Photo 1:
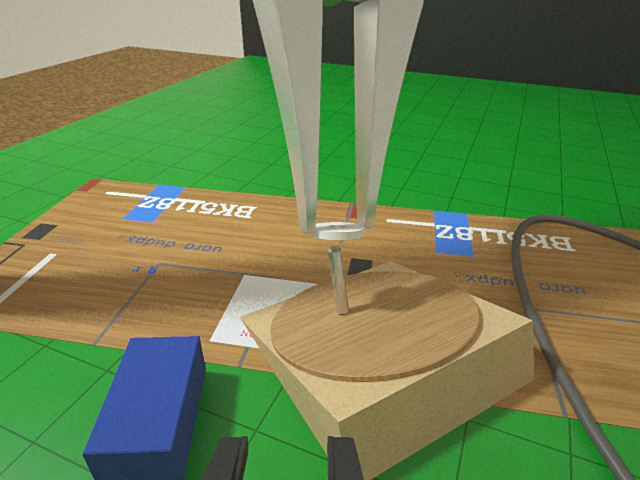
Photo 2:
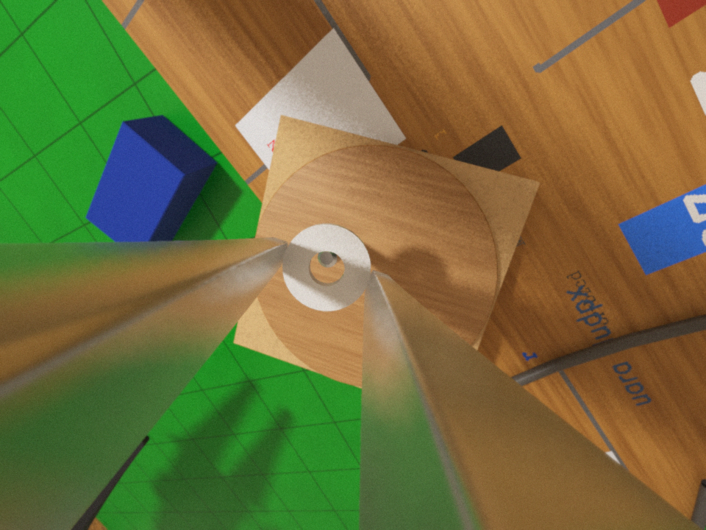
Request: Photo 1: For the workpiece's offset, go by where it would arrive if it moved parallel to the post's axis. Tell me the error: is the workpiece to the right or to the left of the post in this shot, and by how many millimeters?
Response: To the right, 3 millimeters

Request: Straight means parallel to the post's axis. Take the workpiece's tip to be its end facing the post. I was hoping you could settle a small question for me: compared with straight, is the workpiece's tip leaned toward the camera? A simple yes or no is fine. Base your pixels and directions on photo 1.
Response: Yes

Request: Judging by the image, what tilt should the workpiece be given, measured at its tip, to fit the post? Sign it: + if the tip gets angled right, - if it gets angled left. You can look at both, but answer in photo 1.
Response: 8°

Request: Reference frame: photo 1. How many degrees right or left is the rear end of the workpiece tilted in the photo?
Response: 8° right.
